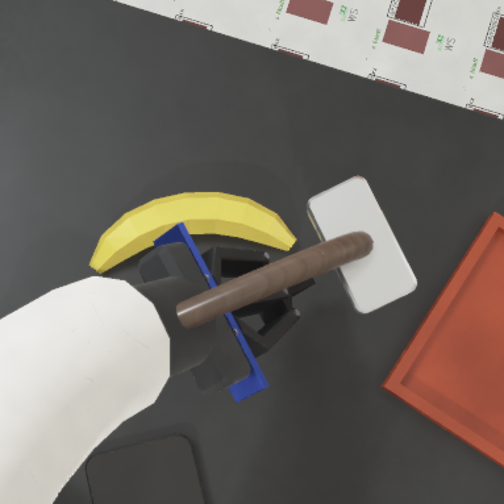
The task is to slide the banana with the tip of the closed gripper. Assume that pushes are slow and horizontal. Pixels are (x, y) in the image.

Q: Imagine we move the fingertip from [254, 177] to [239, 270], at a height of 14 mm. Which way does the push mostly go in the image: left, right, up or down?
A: down

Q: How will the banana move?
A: It slides, and turns clockwise by about 50° (seen from above).
